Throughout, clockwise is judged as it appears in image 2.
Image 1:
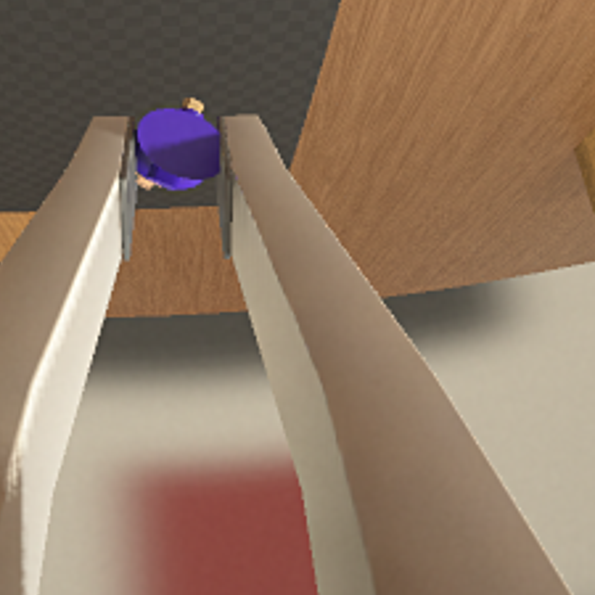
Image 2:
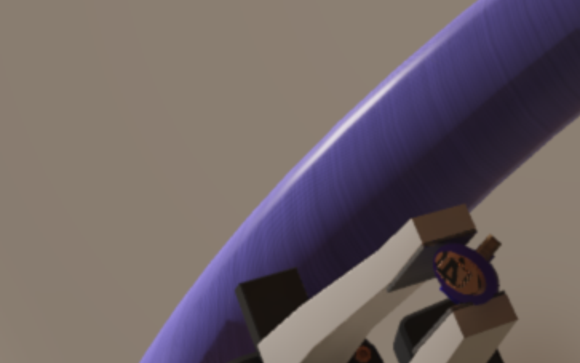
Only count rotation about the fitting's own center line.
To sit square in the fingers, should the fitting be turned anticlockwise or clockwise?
clockwise
